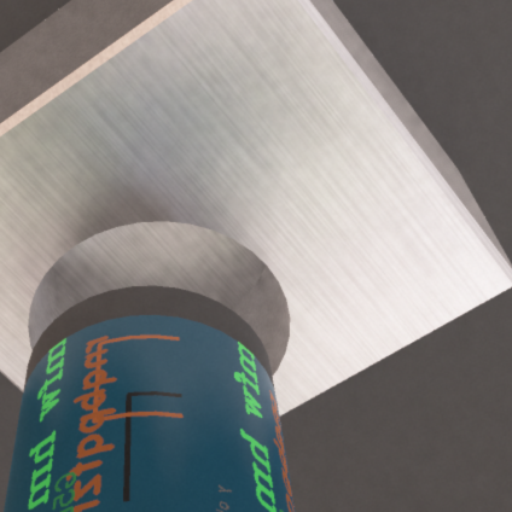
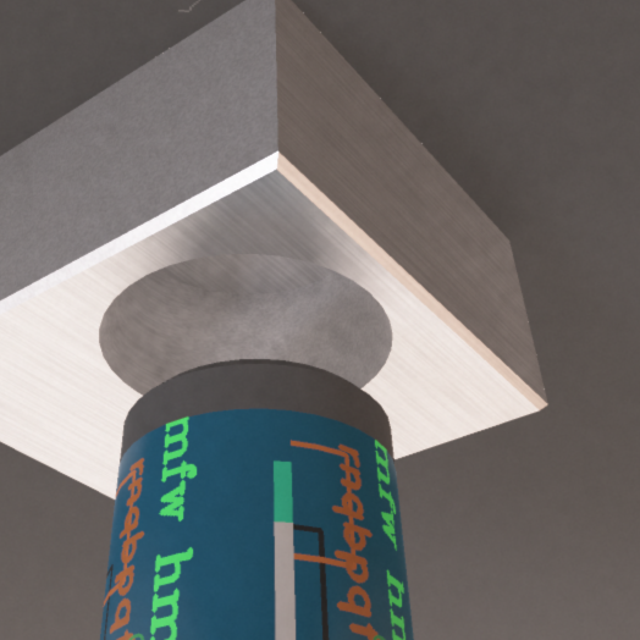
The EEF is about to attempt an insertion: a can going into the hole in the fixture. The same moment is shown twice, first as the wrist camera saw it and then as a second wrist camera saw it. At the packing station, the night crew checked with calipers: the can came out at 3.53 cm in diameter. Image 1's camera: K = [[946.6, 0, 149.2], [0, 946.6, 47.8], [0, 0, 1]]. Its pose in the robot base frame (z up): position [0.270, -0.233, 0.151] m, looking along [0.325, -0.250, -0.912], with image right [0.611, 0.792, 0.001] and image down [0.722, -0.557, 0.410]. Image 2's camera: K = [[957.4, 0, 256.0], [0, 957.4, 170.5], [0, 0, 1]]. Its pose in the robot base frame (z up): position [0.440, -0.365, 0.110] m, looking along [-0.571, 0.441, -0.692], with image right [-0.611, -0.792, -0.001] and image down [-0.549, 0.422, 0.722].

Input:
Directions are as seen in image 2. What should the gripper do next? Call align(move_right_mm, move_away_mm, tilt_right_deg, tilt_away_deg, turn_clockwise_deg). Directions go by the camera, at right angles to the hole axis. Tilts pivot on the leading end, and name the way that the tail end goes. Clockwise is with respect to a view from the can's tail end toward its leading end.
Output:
align(-1.6, -1.6, 0, 0, 0)
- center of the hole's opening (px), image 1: (159,331)
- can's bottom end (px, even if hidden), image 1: (149,374)
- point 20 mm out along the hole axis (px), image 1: (160,430)
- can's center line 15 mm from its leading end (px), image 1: (149,457)
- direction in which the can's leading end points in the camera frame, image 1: [0.00, -0.41, 0.91]
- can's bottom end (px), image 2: (257,423)
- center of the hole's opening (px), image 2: (245,345)
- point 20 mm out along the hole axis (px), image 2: (244,480)
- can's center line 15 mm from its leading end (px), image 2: (256,533)
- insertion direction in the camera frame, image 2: [0.00, -0.72, 0.69]
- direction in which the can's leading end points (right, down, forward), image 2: [0.00, -0.72, 0.69]
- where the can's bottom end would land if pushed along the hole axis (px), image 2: (257,352)
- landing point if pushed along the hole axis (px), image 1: (149,322)
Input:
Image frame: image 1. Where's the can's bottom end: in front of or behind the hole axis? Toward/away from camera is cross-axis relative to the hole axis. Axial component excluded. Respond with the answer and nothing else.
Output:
in front
